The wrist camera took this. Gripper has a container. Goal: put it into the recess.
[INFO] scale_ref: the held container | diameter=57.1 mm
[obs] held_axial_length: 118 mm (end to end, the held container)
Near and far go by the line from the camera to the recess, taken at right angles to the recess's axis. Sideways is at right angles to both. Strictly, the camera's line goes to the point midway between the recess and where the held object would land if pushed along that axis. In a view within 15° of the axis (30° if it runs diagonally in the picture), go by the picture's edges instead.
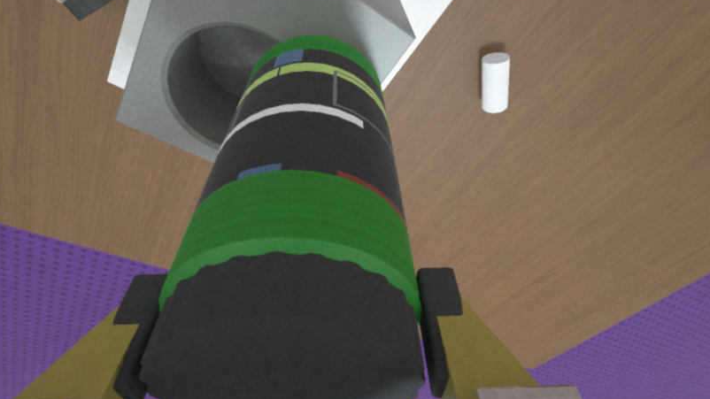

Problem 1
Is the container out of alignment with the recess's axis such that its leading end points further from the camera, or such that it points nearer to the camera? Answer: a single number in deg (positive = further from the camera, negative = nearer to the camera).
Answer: 0
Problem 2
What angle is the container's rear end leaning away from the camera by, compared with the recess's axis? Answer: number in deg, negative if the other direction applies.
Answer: 0
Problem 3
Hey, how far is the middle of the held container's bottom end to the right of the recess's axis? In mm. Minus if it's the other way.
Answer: 31.7
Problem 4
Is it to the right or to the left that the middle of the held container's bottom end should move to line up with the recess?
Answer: Left
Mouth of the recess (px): (238, 97)
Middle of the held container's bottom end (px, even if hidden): (316, 100)
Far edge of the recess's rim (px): (228, 150)
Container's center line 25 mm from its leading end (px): (313, 131)
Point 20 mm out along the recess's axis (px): (227, 122)
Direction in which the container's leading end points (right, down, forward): [-0.03, -0.64, 0.77]
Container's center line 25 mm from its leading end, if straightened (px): (313, 131)
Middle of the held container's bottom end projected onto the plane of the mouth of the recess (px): (316, 100)
